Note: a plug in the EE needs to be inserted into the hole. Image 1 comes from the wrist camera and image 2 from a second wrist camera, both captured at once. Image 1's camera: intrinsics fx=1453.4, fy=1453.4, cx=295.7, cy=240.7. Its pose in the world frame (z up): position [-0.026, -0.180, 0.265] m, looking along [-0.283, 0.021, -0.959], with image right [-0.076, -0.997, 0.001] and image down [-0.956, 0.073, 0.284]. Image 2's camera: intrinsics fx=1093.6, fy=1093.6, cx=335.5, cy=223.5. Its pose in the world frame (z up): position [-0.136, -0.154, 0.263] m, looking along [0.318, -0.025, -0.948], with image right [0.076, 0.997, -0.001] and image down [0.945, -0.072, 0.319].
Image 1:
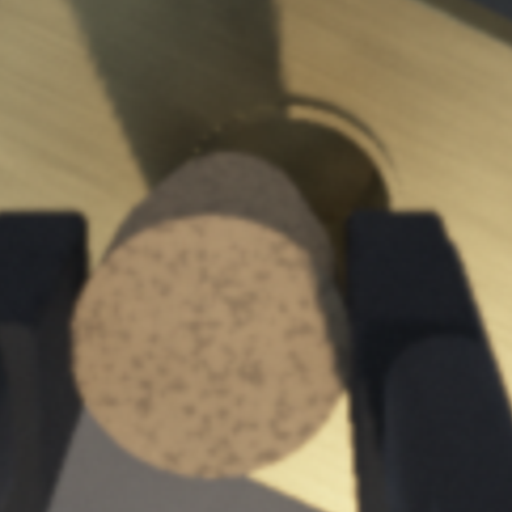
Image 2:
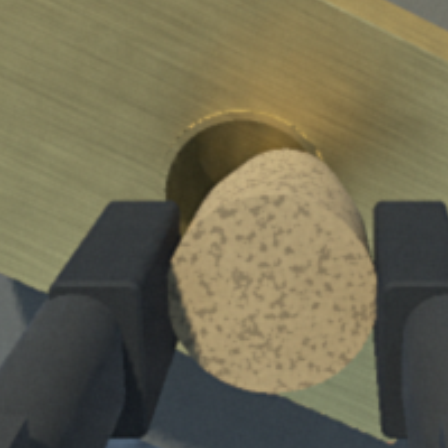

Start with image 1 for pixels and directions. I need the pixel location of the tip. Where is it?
(229, 230)
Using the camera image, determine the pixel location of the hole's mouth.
(288, 219)
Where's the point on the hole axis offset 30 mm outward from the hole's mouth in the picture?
(287, 289)
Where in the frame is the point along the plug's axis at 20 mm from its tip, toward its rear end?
(222, 279)
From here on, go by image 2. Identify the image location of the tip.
(285, 208)
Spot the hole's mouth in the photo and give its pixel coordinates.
(243, 196)
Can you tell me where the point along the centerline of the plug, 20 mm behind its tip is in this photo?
(280, 244)
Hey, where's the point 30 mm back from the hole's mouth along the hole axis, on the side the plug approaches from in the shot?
(228, 254)
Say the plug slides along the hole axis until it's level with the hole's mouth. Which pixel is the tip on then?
(287, 197)
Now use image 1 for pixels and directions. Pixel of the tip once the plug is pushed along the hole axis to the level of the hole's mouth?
(231, 217)
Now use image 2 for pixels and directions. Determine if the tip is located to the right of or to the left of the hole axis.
right
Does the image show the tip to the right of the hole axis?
yes
